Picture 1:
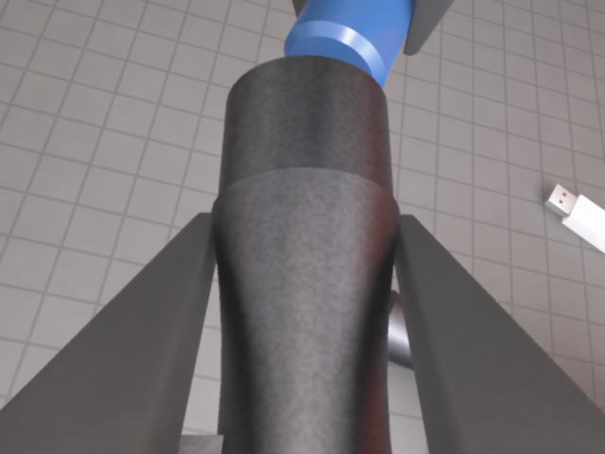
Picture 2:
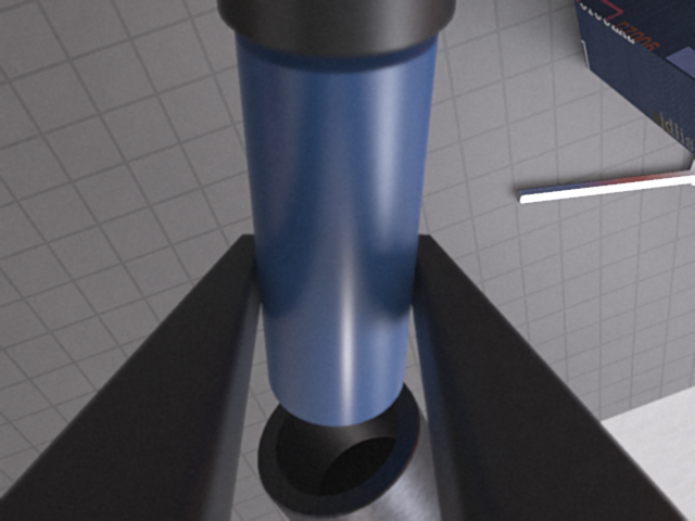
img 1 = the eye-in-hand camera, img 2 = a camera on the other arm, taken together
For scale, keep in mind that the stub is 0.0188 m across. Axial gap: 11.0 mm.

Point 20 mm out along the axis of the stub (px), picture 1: [285, 160]
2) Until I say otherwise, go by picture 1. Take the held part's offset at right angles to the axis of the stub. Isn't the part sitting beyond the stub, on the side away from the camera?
No
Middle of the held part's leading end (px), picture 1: [306, 111]
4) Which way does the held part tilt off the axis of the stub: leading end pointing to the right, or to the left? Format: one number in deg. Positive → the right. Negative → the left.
-20
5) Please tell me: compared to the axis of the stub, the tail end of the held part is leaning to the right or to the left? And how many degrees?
Right, 20°
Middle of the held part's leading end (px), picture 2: [335, 434]
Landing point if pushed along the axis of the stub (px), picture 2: [335, 387]
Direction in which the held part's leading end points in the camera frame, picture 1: [0.01, -0.88, 0.47]
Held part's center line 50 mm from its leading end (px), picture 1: [303, 433]
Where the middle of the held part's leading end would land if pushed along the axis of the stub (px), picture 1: [330, 64]
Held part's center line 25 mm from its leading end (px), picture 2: [388, 512]
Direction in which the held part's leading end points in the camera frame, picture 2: [-0.35, -0.69, -0.64]
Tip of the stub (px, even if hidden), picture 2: [336, 377]
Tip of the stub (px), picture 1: [330, 72]
